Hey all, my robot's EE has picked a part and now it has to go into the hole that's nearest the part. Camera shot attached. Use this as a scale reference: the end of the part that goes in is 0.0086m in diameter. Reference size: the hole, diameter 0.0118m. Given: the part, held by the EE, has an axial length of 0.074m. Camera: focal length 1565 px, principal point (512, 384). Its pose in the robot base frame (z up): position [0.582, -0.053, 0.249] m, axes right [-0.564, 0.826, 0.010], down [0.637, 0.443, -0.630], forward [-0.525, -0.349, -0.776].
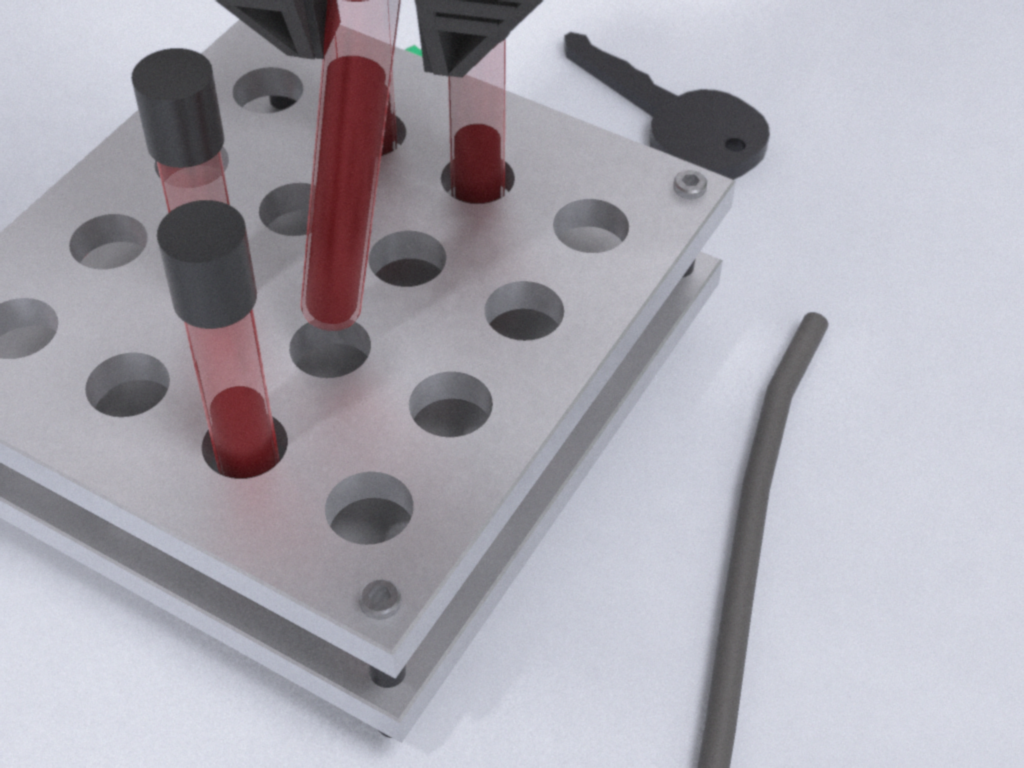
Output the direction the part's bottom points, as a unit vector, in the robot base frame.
[0.15, -0.08, -0.99]

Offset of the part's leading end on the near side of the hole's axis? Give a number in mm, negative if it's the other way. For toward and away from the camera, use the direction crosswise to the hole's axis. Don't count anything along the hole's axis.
-1.3

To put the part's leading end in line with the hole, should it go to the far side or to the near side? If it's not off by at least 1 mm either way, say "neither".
near side

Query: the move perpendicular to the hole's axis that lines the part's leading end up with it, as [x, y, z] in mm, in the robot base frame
[1.4, 0.5, 0.0]

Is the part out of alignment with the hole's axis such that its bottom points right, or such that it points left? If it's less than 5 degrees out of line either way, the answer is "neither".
left

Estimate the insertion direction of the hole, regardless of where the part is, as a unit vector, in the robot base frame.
[0.00, 0.00, -1.00]

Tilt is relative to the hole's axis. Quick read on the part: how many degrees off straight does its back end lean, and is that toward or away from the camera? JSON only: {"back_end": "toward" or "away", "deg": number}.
{"back_end": "away", "deg": 3}
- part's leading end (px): (330, 311)
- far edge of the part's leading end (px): (327, 293)
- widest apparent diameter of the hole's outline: 82 px
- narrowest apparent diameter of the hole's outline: 62 px
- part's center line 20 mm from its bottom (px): (342, 204)
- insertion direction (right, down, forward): [-0.01, 0.63, 0.78]
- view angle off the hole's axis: 41 degrees
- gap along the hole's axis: 5.9 mm
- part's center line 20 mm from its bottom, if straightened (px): (318, 211)
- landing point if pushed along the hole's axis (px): (333, 339)
